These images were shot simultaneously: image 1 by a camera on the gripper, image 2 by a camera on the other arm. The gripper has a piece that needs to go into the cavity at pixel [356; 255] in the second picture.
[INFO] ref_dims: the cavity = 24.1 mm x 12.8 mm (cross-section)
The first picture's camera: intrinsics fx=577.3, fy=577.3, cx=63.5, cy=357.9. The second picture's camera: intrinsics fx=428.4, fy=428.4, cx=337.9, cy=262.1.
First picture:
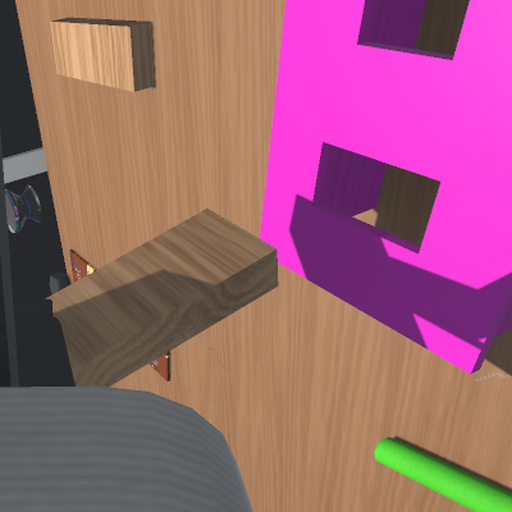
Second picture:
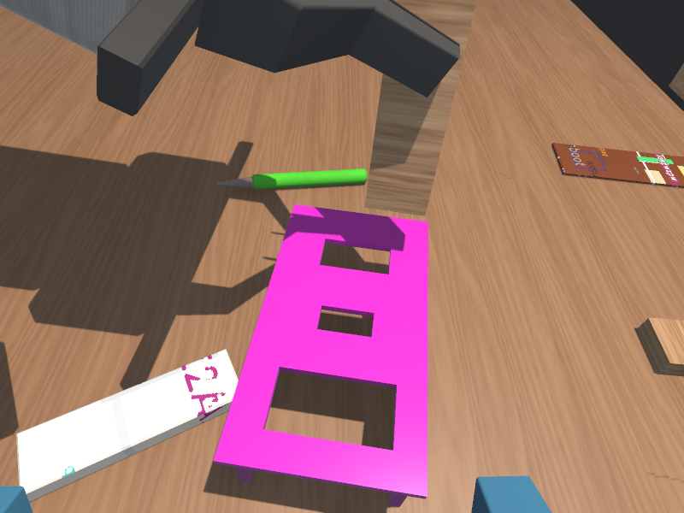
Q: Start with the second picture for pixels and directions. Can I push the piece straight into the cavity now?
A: Not yet. Tilt the piece's tail end 11.1° nearer to the camera, pivoting on its tip. Shift the piece 10.5 mm to the left and 8.7 mm nearer to the camera. Then slide it straight in.
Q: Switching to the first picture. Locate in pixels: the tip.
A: (242, 245)
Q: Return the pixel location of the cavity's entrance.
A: (368, 195)
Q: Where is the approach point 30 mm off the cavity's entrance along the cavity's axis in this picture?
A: (230, 246)
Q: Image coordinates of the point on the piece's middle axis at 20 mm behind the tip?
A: (155, 295)
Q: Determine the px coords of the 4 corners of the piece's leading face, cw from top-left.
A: (207, 207), (277, 248), (278, 285), (212, 242)
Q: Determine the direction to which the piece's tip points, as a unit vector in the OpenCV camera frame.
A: [0.86, -0.50, 0.15]
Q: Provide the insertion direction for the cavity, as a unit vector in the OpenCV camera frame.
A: [0.89, -0.36, 0.28]
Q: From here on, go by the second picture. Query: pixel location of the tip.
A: (395, 205)
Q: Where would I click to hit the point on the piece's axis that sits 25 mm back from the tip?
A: (408, 132)
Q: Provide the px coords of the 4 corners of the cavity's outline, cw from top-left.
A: (325, 238), (391, 247), (388, 274), (319, 264)
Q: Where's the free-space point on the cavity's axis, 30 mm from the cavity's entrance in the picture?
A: (363, 189)
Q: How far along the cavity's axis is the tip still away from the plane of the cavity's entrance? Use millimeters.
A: 18.1 mm
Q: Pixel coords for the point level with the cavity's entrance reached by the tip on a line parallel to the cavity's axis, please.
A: (387, 242)
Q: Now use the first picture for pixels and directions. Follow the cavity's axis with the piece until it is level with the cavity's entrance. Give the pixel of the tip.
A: (315, 217)
